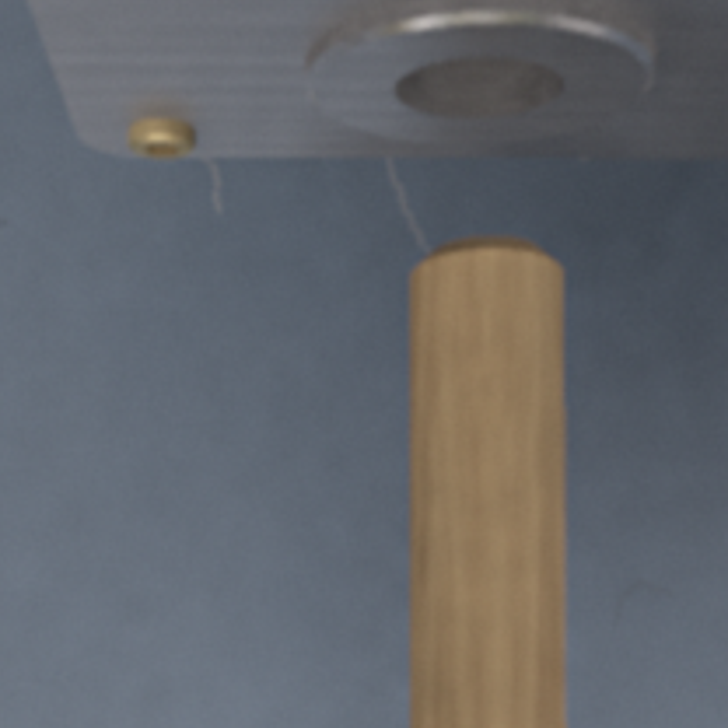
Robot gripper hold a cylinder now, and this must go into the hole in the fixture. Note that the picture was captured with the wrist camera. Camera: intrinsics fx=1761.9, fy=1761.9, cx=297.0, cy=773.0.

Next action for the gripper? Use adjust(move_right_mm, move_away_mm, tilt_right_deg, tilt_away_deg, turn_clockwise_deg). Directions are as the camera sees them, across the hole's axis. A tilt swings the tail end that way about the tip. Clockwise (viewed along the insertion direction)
adjust(-0.5, -7.5, 0, 5, 0)
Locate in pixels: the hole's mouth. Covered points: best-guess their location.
(478, 88)
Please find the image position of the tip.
(486, 255)
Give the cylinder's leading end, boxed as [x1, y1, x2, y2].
[430, 235, 541, 274]
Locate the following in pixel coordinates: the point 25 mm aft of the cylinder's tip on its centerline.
(487, 660)
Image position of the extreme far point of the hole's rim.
(478, 118)
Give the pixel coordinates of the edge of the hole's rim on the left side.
(393, 91)
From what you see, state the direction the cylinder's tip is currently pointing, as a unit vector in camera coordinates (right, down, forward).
[0.00, -1.00, 0.07]
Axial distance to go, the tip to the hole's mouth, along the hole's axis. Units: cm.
0.75 cm
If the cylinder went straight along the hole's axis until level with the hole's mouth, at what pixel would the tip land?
(486, 132)
